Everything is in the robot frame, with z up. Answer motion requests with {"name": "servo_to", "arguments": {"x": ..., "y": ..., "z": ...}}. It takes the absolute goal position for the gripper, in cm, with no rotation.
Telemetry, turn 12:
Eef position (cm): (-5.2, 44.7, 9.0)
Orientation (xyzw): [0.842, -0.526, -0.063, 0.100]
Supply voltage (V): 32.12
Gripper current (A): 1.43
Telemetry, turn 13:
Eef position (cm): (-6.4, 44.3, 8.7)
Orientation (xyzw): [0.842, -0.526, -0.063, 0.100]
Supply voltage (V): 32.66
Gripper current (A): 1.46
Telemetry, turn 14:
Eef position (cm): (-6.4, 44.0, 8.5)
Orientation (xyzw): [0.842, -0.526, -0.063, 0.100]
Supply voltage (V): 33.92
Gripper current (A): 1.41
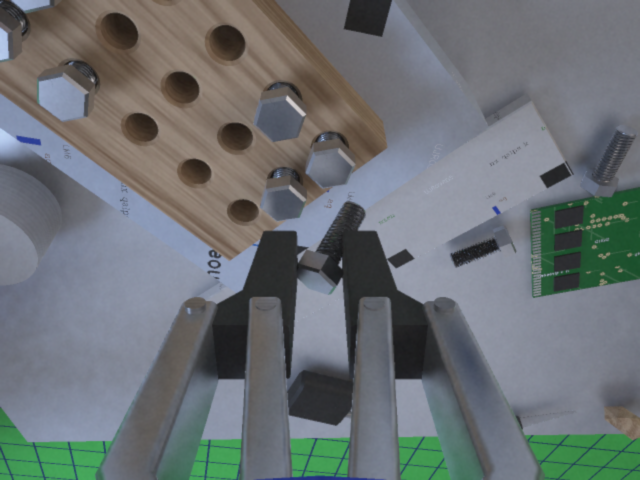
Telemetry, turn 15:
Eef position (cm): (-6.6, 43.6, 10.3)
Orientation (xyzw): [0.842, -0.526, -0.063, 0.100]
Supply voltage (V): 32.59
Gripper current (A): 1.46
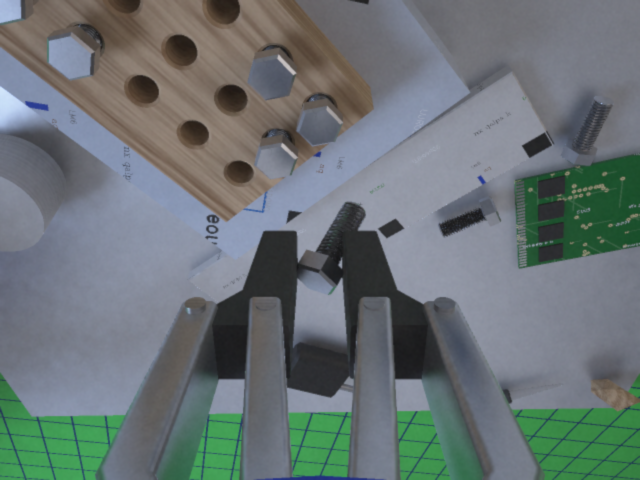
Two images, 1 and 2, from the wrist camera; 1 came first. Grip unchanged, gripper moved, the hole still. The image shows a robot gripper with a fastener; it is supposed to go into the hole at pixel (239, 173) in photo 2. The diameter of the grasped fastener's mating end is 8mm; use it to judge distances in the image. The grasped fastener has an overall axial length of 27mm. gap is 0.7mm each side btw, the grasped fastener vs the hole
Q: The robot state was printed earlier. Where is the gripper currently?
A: (-6.6, 43.6, 10.3)
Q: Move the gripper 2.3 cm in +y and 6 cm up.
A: {"name": "servo_to", "arguments": {"x": -6.6, "y": 45.9, "z": 16.3}}
